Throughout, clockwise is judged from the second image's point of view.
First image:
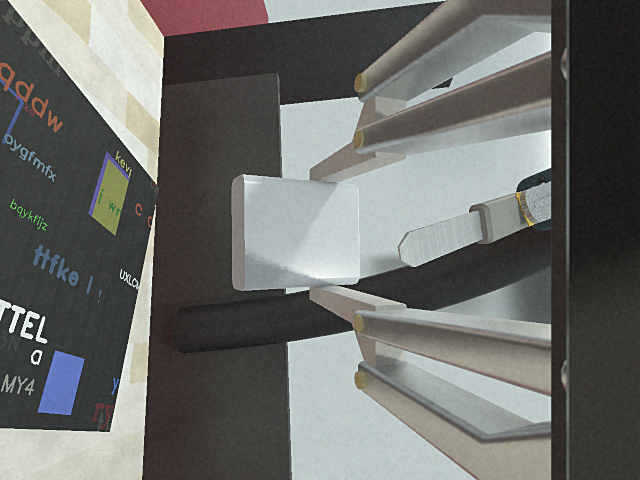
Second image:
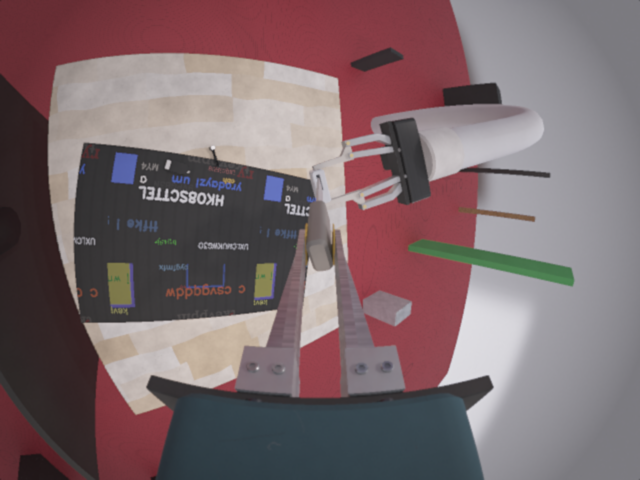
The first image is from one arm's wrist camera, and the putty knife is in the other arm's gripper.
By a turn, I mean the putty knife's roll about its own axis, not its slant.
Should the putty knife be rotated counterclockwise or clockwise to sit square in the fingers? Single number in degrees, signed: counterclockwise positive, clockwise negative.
-14.4
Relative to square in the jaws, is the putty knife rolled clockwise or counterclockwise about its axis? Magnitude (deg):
Counterclockwise, 14.4 degrees
